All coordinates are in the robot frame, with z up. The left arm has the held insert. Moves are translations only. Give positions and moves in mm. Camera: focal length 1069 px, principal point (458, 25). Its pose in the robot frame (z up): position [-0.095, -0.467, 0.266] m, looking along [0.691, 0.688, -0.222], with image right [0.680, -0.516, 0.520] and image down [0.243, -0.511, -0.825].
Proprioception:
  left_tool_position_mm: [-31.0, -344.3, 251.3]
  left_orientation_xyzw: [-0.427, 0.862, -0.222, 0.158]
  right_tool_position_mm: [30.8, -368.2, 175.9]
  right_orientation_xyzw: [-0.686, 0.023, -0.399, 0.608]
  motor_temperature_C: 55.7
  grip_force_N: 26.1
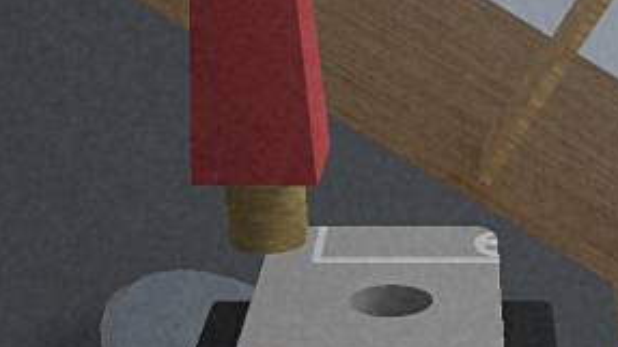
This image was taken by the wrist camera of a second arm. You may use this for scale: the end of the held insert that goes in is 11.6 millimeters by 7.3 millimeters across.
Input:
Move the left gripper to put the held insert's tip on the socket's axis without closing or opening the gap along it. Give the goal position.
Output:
[-19.2, -353.6, 260.4]
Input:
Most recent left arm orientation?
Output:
[-0.427, 0.862, -0.222, 0.158]
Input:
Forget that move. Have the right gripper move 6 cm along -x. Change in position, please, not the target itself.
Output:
[-60.0, 0.0, 0.0]
